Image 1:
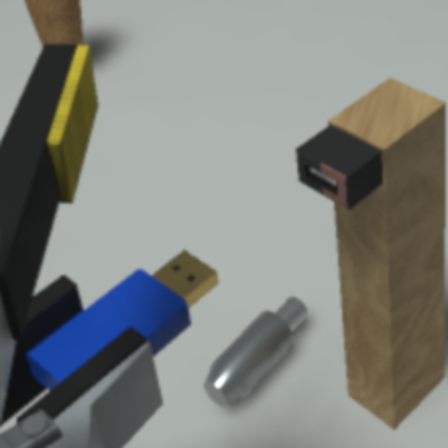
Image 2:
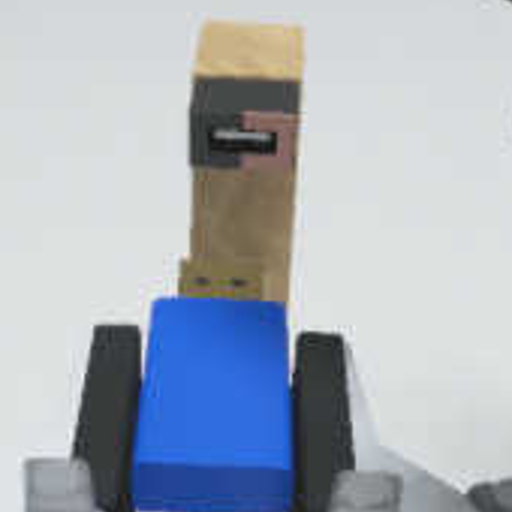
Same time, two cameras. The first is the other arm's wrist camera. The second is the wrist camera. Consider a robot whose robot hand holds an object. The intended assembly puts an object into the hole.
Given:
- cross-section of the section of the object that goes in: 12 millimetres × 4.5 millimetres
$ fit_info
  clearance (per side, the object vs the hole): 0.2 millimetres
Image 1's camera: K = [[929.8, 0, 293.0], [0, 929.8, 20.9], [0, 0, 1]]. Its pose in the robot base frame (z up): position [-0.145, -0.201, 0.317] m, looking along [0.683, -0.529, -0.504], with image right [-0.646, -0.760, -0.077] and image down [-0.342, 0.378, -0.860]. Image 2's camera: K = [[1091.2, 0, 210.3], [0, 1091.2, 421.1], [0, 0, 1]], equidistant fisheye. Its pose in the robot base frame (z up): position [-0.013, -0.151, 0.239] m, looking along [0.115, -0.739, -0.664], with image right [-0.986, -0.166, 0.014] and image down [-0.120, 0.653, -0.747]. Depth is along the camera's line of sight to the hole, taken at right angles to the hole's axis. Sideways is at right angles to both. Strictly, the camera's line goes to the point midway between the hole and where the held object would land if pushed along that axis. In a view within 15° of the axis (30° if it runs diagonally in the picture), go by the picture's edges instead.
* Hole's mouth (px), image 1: [321, 180]
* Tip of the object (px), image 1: [201, 266]
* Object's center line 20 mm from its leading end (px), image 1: [139, 316]
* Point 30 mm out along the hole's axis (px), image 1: [240, 239]
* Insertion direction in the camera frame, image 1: [0.70, -0.41, 0.59]
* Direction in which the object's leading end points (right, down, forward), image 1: [0.66, -0.42, 0.62]
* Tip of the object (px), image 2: [220, 272]
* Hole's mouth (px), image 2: [241, 141]
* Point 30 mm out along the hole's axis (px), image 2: [231, 228]
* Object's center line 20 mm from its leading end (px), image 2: [217, 357]
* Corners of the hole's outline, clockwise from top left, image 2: [207, 127], [277, 131], [276, 155], [207, 152]
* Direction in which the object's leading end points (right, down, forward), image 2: [0.03, -0.67, 0.75]
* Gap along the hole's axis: 42.5 mm
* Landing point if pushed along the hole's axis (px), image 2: [237, 141]
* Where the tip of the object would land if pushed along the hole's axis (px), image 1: [319, 179]
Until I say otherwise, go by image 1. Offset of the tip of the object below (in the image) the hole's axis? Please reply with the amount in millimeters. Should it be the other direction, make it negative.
-0.5
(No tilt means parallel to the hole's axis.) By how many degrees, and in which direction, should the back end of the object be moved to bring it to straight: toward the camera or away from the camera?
2°, away from the camera
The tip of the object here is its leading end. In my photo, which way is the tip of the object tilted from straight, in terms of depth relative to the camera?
Away from the camera
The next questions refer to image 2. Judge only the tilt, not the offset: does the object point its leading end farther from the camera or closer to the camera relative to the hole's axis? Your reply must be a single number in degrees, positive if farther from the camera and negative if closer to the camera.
0
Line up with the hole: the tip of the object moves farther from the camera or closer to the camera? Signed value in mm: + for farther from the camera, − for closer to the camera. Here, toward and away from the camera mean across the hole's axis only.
-0.1
